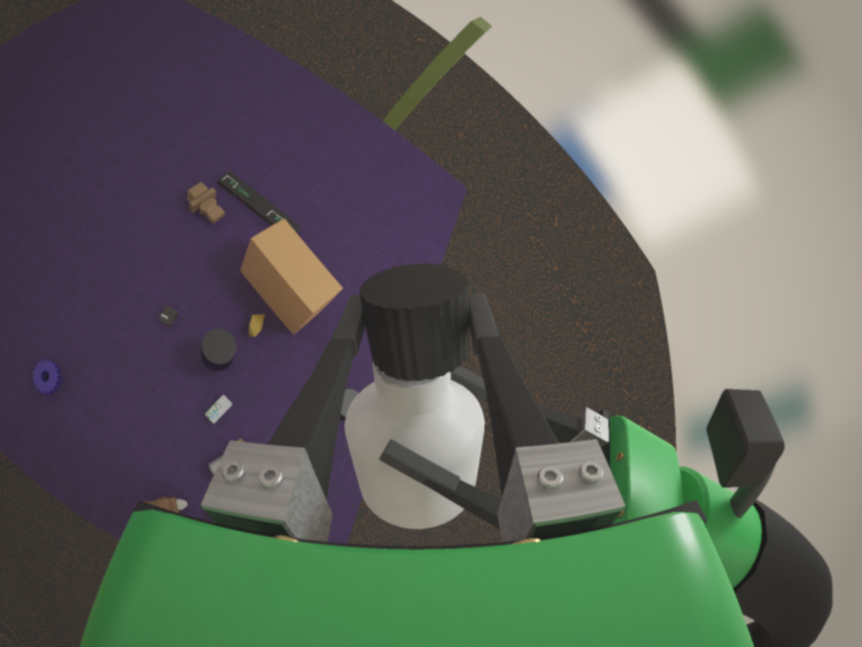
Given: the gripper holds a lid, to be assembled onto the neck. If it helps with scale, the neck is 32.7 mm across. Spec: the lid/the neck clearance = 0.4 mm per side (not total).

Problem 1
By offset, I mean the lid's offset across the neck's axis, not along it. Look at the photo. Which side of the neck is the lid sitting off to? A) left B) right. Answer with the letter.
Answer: B
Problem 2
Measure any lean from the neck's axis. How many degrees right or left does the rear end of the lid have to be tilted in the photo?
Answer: 4° right.
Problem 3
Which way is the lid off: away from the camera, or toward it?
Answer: toward
